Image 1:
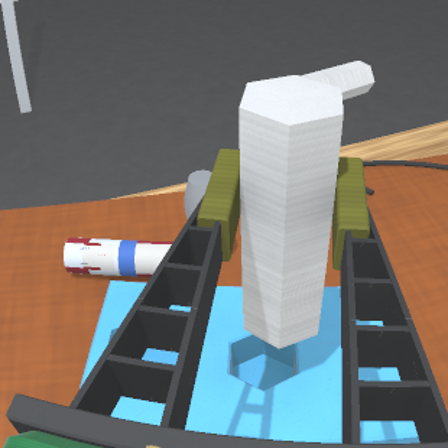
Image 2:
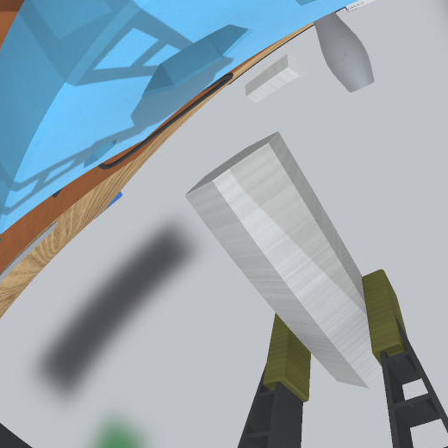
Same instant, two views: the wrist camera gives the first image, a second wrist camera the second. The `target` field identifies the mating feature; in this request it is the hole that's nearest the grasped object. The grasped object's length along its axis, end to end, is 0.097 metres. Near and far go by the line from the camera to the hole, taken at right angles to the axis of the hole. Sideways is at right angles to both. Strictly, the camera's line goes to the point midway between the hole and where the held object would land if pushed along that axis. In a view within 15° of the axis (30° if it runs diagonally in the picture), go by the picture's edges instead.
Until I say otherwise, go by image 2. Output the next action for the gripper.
Turn the grasped object 5.7 deg counterclockwise, as seen from its back end. Shift the grasped object 7 mm right and 3 mm toward the camera. Then slide it straight in.
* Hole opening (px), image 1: [263, 357]
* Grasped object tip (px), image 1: [282, 316]
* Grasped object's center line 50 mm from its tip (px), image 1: [286, 222]
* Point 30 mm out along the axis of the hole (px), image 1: [263, 316]
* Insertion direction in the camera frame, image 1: [-0.04, 0.88, 0.47]
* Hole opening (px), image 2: [196, 60]
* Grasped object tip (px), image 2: [231, 161]
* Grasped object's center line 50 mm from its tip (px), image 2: [314, 284]
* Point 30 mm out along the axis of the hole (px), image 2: [251, 148]
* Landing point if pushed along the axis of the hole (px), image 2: [177, 76]
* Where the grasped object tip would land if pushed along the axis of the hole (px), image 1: [280, 357]
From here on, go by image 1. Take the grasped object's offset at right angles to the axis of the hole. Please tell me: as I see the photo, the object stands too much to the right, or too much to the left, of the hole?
Too much to the right
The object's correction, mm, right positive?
-7 mm
